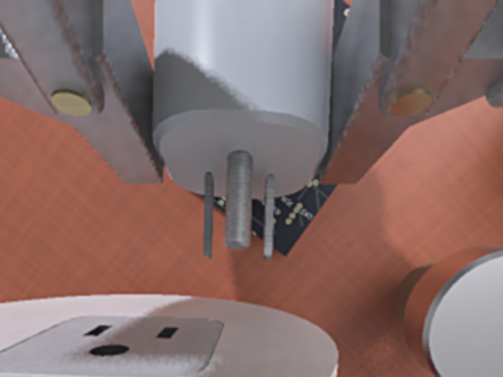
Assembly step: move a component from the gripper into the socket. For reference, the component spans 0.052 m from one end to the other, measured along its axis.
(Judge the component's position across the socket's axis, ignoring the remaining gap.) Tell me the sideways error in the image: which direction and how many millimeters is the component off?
Right, 21 mm
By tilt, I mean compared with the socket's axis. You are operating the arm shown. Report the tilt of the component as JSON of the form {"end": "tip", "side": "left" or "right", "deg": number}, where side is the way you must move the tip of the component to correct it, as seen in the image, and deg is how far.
{"end": "tip", "side": "right", "deg": 2.9}
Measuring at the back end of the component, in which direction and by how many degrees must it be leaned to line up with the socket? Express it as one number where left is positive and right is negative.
+2.9°
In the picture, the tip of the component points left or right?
left
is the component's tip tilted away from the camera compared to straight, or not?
no
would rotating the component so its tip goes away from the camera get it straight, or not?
yes
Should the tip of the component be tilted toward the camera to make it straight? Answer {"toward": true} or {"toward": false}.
{"toward": false}
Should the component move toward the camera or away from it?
toward
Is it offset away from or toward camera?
Away
